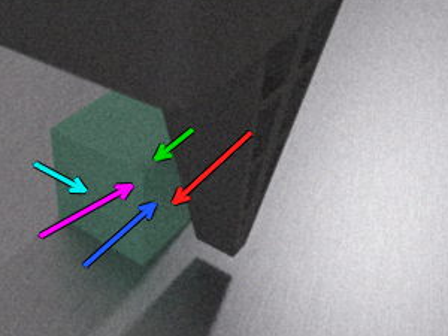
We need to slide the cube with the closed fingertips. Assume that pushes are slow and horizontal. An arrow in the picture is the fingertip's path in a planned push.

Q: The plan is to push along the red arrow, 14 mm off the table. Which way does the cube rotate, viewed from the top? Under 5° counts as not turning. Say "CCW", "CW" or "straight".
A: CW
